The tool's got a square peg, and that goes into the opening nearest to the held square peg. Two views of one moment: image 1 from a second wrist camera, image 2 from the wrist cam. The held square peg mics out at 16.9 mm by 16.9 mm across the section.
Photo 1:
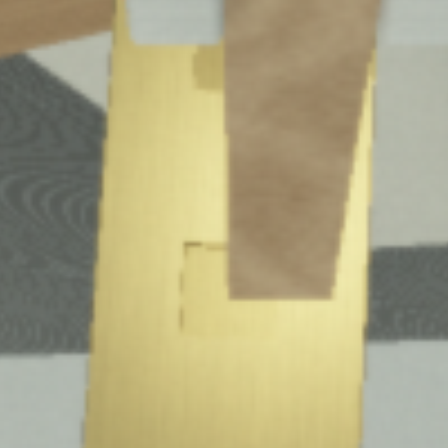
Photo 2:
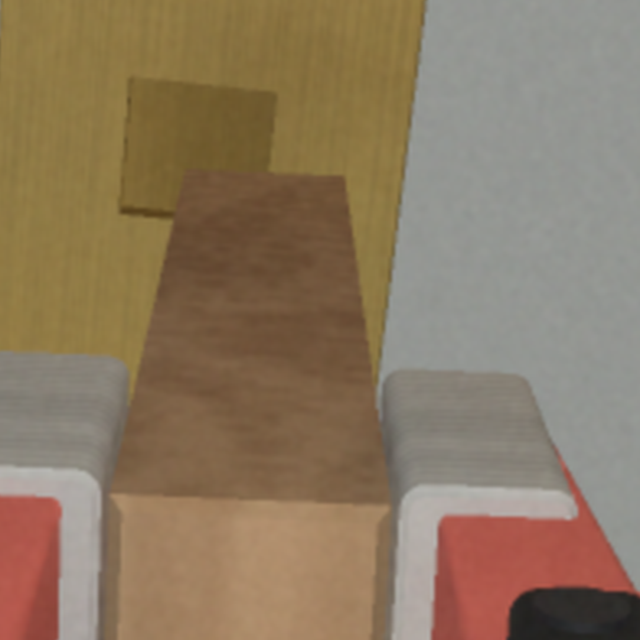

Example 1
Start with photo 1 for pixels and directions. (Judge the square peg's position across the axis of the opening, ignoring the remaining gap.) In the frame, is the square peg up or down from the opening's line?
It's down from the line in the frame.

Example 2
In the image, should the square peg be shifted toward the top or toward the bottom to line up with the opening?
Toward the top

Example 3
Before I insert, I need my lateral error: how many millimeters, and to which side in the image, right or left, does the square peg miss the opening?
9 mm, right

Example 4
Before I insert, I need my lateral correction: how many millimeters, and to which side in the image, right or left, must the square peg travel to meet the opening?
9 mm, left

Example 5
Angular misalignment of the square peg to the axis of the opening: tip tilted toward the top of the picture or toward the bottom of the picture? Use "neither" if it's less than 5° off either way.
down

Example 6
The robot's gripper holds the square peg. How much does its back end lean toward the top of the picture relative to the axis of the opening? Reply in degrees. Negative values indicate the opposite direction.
8

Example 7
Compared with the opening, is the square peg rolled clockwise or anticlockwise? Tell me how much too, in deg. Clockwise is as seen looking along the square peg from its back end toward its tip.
anticlockwise, 3°

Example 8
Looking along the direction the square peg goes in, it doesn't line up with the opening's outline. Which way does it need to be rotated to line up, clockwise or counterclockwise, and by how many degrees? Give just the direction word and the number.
clockwise 3

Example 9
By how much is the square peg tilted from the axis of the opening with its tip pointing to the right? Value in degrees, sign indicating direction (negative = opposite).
-2

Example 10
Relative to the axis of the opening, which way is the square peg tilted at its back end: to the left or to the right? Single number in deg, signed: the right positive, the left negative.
2
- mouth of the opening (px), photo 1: [229, 291]
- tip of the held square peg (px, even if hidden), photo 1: [279, 253]
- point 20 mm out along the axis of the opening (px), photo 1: [224, 262]
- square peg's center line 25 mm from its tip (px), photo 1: [283, 186]
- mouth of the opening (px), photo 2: [197, 153]
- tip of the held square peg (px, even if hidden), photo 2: [261, 248]
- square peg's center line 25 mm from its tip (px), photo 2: [259, 307]
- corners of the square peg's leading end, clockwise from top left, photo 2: [193, 175], [336, 181], [329, 319], [187, 313]
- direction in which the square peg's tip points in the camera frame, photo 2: [0.01, -0.18, 0.98]
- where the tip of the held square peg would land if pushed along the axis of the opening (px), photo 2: [274, 164]
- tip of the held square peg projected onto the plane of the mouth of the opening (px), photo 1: [280, 294]
